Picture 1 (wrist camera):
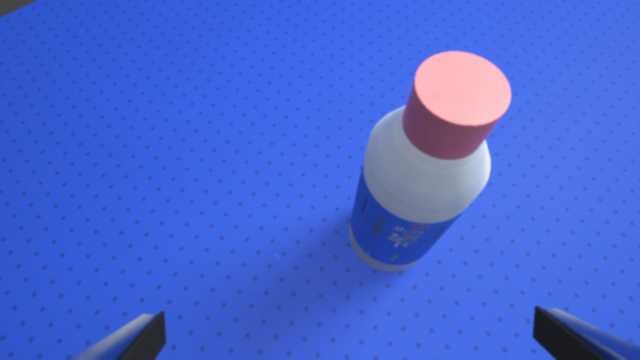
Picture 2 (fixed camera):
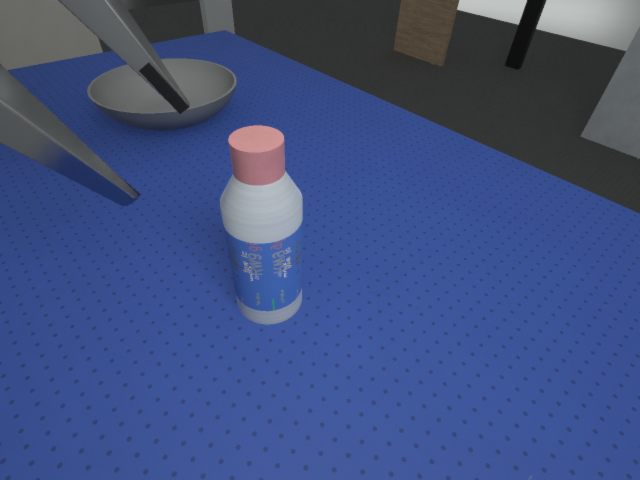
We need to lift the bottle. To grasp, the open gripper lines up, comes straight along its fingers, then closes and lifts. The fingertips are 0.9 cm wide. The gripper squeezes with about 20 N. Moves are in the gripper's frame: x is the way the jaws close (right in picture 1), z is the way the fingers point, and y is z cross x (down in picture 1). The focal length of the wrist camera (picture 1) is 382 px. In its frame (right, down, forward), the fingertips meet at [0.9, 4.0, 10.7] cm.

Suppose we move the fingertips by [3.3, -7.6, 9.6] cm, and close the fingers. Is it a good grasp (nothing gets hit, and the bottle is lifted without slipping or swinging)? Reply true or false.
true

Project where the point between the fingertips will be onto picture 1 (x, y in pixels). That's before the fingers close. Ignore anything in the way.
[398, 84]

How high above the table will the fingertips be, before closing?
6.6 cm

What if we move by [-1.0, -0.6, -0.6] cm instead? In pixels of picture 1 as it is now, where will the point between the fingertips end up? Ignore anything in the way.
[316, 316]

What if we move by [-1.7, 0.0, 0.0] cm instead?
[288, 324]

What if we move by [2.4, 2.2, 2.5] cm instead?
[411, 345]

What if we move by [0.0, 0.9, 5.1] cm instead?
[338, 282]

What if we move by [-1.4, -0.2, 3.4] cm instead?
[303, 273]

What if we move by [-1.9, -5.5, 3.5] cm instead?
[287, 127]

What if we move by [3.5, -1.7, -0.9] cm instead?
[492, 277]
